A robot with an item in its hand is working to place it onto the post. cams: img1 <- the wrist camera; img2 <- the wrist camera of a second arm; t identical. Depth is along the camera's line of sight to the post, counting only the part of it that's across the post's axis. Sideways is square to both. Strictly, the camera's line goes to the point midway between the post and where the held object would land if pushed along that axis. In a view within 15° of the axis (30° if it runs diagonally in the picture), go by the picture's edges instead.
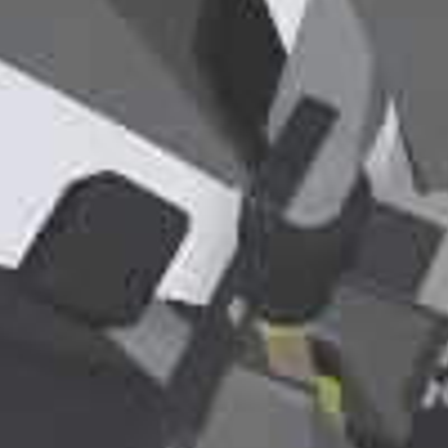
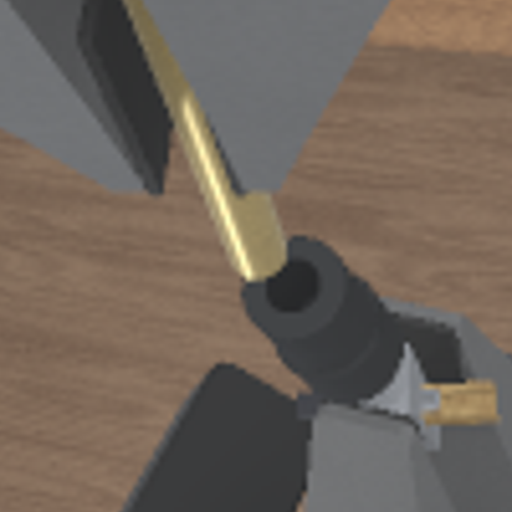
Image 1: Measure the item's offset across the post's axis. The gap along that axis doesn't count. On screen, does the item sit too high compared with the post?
Yes

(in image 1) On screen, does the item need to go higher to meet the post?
No

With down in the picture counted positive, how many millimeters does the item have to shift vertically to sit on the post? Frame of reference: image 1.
1.4 mm

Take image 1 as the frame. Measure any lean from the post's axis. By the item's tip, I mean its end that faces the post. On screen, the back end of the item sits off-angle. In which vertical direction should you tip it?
Down

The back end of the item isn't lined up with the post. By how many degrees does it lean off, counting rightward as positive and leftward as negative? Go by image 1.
+7.5°

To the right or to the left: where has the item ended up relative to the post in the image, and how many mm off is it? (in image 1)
To the right, 1.5 mm

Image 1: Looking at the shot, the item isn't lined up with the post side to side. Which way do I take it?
Left

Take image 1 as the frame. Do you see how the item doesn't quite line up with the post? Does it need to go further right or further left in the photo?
It needs to go further left.
